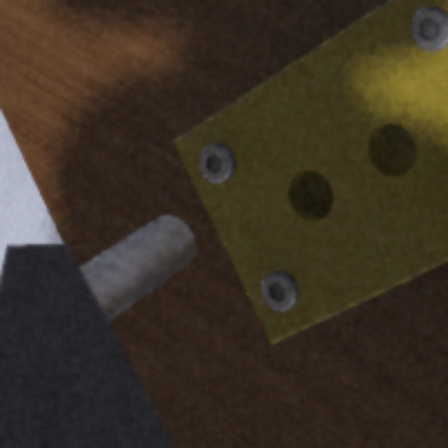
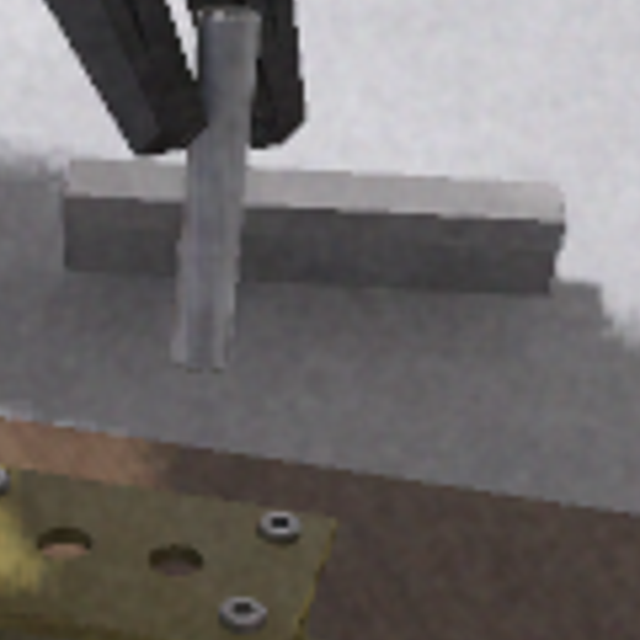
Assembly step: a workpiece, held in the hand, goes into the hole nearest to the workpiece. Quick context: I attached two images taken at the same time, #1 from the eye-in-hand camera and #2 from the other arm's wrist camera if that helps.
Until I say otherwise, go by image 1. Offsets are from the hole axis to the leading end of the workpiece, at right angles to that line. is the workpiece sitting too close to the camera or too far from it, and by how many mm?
too far from the camera, 2 mm

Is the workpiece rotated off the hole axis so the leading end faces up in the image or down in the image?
Up

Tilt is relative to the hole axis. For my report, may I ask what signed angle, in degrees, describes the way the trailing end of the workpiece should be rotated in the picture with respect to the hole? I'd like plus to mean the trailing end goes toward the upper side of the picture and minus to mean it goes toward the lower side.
+9°

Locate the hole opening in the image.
[310, 195]

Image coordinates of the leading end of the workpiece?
[173, 240]

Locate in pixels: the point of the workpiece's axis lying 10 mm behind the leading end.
[118, 278]

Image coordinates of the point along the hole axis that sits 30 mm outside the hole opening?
[157, 252]

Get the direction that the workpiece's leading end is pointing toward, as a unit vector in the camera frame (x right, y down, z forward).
[0.59, -0.32, 0.74]

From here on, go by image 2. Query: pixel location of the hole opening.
[175, 560]

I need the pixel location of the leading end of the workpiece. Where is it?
[199, 362]

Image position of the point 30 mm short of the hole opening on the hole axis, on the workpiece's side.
[181, 301]

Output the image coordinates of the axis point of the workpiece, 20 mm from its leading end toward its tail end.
[217, 159]

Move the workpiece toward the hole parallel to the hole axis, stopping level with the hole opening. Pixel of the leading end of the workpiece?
[193, 568]

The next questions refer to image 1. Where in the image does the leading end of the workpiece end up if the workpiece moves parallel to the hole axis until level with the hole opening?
[293, 196]
